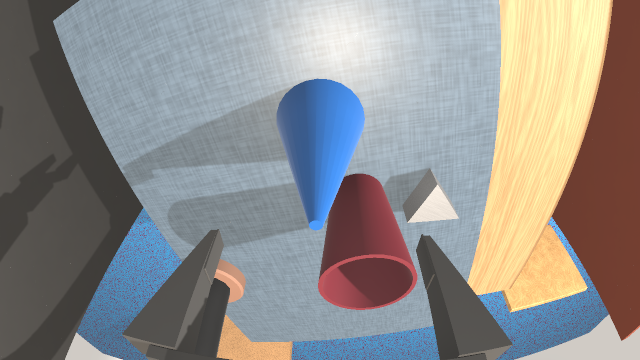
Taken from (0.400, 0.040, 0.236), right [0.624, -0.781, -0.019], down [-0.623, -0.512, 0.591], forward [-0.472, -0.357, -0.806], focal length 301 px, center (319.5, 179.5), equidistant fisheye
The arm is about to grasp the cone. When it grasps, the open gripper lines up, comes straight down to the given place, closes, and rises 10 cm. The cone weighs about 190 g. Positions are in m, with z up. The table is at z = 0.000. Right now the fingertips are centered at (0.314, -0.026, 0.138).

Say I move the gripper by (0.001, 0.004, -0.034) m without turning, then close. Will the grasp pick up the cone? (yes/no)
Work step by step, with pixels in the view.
Open fingertips: (232, 190) and (403, 194)
Their height above the table: 0.105 m
Way in: clear.
The fingers overlap it by 0.021 m from their tips.
Width at the pads: 0.017 m
Once gripped, the pads press on it about 15° from head-on.
Weight: about 190 g
Center of mass: (319, 140), 0.004 m horizontally from the middle of where it's gripped
The pads can hold that.
Answer: yes
